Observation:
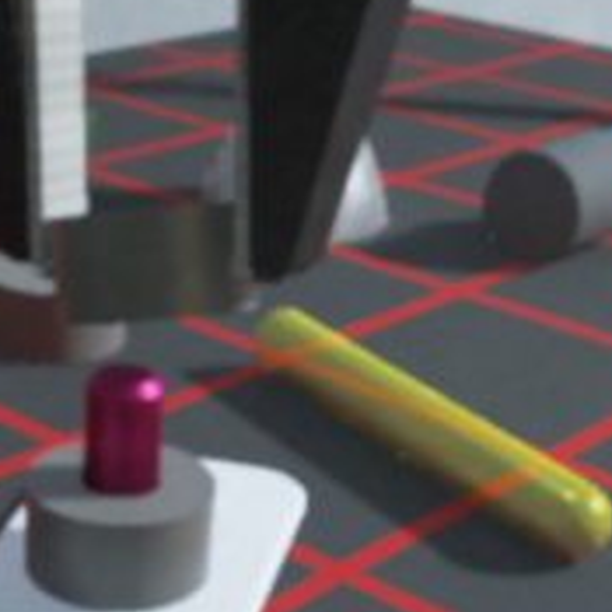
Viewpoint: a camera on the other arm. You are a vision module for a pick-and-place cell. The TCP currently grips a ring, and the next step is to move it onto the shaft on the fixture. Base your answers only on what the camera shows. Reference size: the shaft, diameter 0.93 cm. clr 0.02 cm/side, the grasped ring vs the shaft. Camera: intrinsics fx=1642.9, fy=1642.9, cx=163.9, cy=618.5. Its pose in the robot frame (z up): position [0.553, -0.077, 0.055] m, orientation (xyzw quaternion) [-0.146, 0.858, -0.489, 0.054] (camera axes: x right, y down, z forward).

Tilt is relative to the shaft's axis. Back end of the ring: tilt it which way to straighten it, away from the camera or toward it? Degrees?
Toward the camera, 18°
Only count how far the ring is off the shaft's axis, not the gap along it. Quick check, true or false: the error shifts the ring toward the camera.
False
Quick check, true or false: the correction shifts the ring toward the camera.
True
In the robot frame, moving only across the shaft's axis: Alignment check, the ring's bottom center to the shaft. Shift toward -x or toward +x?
+x
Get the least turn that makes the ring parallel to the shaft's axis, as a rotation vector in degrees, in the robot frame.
[-15, -13, 0]
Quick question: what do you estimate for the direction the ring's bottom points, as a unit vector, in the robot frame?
[-0.22, 0.25, -0.94]
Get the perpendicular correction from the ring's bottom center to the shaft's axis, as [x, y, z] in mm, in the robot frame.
[2.6, 3.2, 0.0]
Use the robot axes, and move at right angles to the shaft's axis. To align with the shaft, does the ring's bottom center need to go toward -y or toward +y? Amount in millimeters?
3.2 mm +y
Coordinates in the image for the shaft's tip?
(125, 375)
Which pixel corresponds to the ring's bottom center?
(157, 316)
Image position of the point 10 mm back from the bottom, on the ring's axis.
(150, 227)
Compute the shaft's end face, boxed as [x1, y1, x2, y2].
[94, 363, 155, 387]
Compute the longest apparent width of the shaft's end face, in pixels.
61
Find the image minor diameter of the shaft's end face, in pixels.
24
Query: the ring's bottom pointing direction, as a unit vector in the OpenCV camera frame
[0.08, 0.97, 0.23]
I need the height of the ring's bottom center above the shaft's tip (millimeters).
6.4
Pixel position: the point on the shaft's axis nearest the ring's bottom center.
(127, 322)
